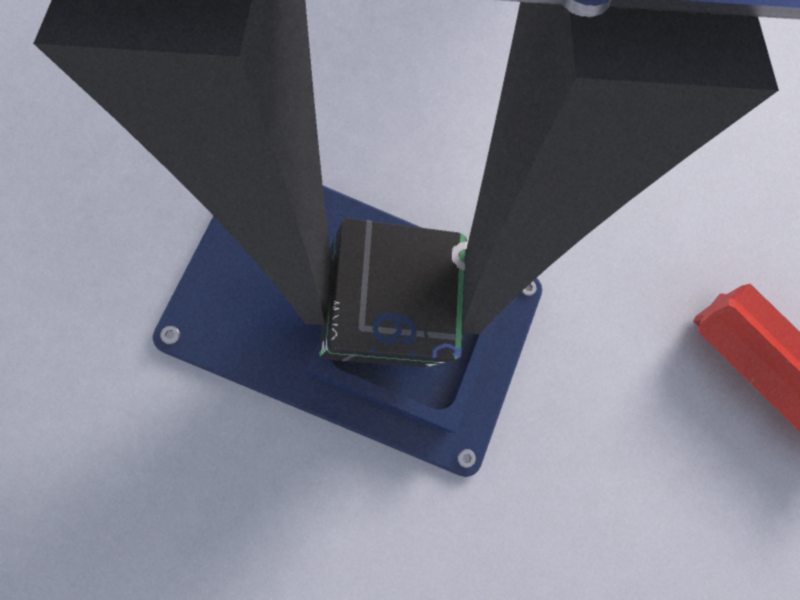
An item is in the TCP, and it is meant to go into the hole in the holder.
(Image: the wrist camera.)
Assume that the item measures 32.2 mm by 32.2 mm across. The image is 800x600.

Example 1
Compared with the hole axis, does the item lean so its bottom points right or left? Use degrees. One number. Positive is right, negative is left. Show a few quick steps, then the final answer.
Bottom at (379, 307)
20 mm back along its center line: (394, 295)
If it were straight, that would be at (386, 292)
The difference has a component of 7.9 px right
At about 3.87 px/mm, that's 7.9 / 3.87 = 2.0 mm
Its upper end leans asin(2.0 / 20) = 6° that way, so its bottom points left
=> -6

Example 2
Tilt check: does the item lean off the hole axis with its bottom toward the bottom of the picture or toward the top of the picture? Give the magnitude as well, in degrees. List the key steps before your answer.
Bottom at (379, 307)
20 mm back along its center line: (394, 295)
If it were straight, that would be at (386, 292)
The difference has a component of 2.7 px toward the bottom of the picture
At about 3.79 px/mm, that's 2.7 / 3.79 = 0.7 mm
Its upper end leans asin(0.7 / 20) = 2° that way, so its bottom points toward the top of the picture
=> Up, 2 degrees

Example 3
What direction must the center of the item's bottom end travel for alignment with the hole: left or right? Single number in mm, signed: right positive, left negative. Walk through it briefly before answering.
Bottom at (379, 307), hole at (411, 327)
Gap along the axis ≈ 3.7 mm
Pushed straight in, it lands at (378, 310)
Its miss has a component of 33.6 px left
Scale that way ≈ 3.37 px/mm
Offset = 33.6 / 3.37 = 10.0 mm
=> 10.0

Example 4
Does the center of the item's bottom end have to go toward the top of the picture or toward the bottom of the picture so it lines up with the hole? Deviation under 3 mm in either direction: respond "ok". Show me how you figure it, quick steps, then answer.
Bottom at (379, 307), hole at (411, 327)
Gap along the axis ≈ 3.7 mm
Pushed straight in, it lands at (378, 310)
Its miss has a component of 16.2 px toward the top of the picture
Scale that way ≈ 3.34 px/mm
Offset = 16.2 / 3.34 = 4.9 mm
=> Down

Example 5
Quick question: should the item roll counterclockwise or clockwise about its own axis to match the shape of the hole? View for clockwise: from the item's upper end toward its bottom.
Clockwise

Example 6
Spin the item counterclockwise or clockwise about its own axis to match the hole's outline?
Clockwise
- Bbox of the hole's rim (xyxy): [323, 243, 494, 415]
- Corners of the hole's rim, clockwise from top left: (376, 243), (494, 293), (449, 415), (323, 362)
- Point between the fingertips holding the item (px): (394, 300)
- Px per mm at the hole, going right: 3.4
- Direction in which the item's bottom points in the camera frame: [-0.22, 0.18, 0.96]
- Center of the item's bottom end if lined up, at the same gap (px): (413, 325)
